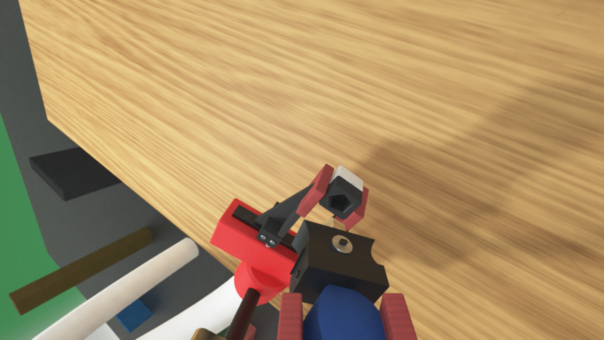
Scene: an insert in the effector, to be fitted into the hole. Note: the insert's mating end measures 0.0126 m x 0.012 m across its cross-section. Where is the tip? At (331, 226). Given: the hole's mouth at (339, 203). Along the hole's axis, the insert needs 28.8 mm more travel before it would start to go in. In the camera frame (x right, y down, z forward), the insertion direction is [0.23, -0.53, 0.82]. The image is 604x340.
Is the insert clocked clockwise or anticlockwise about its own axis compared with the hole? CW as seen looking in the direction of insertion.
Anticlockwise
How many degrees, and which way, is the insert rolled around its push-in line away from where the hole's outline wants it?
13° counterclockwise.
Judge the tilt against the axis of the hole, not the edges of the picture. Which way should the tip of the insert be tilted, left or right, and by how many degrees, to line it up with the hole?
Right, 12 degrees
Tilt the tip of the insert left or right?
Right
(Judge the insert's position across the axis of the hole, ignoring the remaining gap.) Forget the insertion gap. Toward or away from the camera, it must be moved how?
Away from the camera
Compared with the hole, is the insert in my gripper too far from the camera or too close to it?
It's too close to the camera.
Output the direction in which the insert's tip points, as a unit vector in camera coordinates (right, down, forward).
[0.02, -0.54, 0.84]
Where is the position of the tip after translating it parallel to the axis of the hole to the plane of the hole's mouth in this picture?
(338, 191)
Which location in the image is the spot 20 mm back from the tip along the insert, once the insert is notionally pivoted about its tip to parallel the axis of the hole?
(324, 259)
